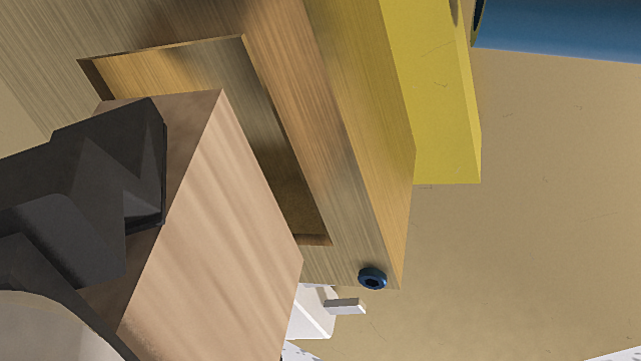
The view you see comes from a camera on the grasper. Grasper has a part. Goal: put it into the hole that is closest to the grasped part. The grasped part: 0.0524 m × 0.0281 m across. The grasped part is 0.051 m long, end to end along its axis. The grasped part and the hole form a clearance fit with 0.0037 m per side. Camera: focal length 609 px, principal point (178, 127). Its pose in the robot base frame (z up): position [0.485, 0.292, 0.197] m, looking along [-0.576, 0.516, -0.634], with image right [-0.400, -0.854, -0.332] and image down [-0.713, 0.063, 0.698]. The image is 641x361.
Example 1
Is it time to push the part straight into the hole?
Yes. It's lined up and straight, so slide it straight in.
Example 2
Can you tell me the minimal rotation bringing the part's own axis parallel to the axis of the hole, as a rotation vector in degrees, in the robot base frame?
[0, 0, 0]
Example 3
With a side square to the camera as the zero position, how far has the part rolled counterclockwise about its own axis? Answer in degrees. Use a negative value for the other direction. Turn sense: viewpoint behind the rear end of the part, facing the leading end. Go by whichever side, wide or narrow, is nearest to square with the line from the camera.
36
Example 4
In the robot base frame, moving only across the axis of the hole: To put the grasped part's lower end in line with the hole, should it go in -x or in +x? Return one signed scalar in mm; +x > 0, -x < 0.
0.1
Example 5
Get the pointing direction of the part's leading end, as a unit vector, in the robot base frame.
[0.00, 0.00, -1.00]
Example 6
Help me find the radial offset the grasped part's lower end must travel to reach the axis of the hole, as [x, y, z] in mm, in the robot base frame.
[0.1, 1.5, 0.0]
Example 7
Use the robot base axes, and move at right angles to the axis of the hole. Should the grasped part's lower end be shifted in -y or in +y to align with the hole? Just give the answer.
+y
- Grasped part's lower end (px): (208, 184)
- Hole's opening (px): (212, 158)
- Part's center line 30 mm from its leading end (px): (159, 306)
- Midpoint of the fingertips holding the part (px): (178, 231)
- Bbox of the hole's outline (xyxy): [87, 43, 323, 241]
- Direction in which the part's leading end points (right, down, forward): [0.33, -0.70, 0.64]
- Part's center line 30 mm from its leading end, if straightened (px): (159, 307)
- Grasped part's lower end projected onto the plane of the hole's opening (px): (218, 158)
